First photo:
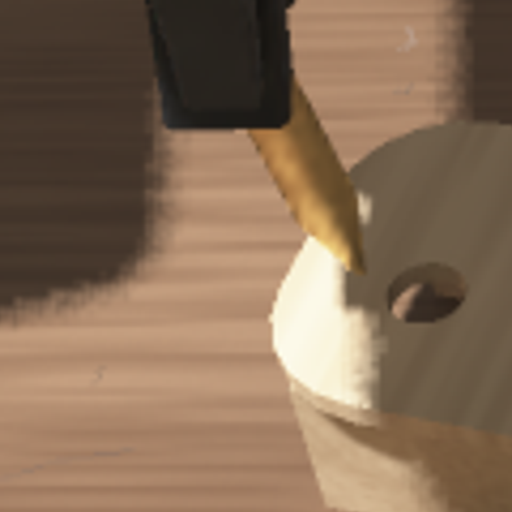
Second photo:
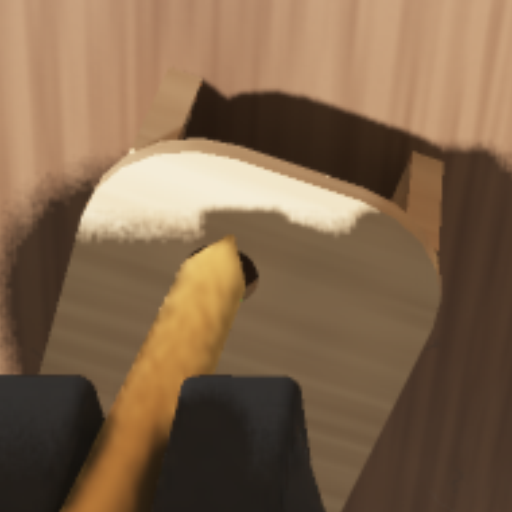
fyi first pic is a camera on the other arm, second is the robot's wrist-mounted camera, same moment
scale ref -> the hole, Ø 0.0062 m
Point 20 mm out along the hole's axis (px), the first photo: (375, 102)
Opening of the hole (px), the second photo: (220, 275)
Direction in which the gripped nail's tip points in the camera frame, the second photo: [0.00, -0.42, 0.91]
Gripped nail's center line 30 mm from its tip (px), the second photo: (129, 473)
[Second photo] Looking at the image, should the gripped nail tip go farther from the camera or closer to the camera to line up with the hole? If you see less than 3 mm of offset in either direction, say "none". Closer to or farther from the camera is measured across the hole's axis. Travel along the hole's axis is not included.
Farther
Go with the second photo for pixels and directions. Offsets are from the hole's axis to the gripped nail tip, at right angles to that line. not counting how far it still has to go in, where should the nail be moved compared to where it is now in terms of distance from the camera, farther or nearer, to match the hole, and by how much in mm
farther, 5 mm
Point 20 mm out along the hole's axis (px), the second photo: (168, 452)
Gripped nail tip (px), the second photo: (230, 238)
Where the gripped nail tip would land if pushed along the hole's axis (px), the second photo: (233, 228)
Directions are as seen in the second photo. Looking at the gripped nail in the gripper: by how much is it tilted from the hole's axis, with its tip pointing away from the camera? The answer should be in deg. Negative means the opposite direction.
9
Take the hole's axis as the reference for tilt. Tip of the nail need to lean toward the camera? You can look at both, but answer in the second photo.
Yes
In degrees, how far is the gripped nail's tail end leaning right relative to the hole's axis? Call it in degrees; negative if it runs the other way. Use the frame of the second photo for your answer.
-3
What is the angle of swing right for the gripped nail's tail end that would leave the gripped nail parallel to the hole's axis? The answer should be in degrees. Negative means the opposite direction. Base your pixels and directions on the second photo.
3
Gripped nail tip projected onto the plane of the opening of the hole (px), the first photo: (365, 285)
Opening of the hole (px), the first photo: (426, 293)
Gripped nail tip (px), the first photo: (361, 272)
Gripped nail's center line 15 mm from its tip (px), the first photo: (288, 136)
